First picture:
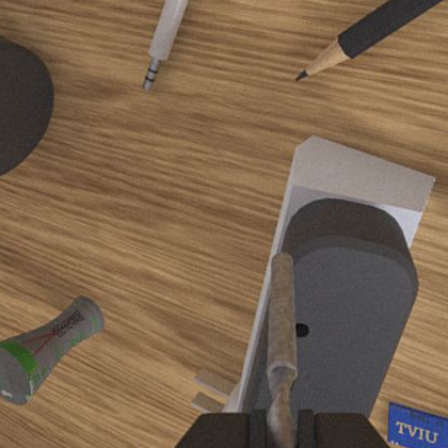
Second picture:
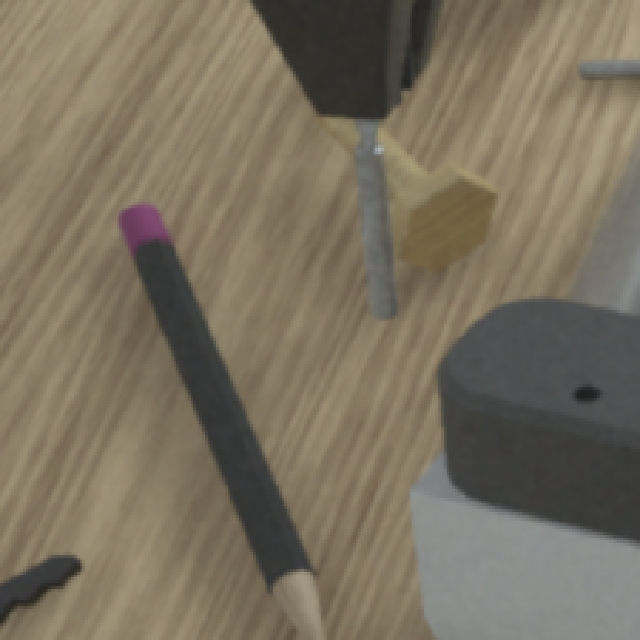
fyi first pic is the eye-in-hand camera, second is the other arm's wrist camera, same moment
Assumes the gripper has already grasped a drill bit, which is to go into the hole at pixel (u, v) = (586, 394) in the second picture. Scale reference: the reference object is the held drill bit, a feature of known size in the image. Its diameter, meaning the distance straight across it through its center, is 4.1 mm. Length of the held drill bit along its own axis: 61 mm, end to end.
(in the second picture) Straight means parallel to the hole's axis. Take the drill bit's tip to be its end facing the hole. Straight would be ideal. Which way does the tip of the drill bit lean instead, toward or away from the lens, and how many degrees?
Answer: Toward the lens, 3.0°

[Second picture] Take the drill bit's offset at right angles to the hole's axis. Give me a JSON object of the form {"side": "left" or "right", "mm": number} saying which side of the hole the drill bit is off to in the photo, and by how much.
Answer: {"side": "left", "mm": 28}

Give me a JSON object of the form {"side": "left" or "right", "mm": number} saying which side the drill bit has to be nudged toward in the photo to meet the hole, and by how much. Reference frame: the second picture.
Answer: {"side": "right", "mm": 28}

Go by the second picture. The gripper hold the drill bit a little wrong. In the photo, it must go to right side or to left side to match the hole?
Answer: Right side
